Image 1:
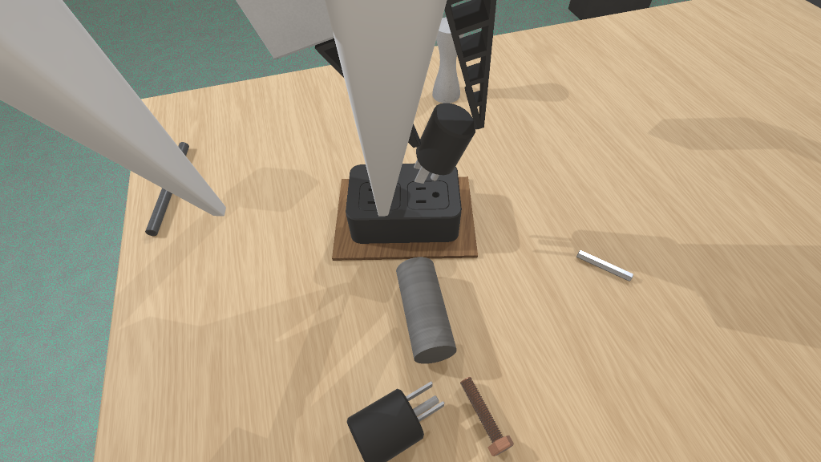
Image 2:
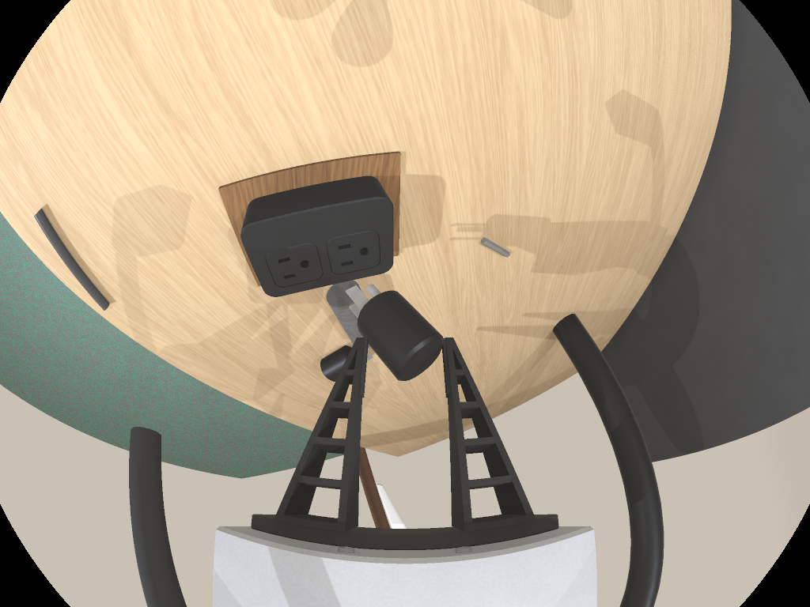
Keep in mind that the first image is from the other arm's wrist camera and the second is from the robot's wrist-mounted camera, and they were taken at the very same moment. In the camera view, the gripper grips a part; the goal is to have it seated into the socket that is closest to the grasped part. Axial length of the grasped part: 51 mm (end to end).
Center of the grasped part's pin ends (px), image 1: (425, 176)
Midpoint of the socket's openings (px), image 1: (427, 194)
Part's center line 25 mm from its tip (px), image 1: (439, 150)
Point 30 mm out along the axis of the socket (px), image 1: (428, 165)
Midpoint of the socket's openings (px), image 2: (354, 253)
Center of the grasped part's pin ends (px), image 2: (360, 292)
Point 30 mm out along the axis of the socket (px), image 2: (365, 289)
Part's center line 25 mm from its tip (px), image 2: (387, 322)
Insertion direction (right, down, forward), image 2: [-0.31, -0.73, 0.61]
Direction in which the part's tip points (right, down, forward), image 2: [-0.61, -0.62, 0.50]
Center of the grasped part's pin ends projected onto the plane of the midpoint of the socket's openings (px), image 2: (351, 262)
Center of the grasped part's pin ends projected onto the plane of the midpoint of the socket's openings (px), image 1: (425, 201)
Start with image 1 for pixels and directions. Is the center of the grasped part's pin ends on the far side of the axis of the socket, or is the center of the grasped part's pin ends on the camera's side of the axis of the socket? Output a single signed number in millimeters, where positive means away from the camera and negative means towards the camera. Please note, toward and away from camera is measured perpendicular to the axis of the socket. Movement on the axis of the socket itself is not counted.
-6.2
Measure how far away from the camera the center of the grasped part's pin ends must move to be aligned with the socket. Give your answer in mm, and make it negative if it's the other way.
+6.2
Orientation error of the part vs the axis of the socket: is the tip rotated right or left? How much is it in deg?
19.7° left
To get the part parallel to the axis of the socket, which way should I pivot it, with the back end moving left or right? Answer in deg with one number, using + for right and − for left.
-19.7
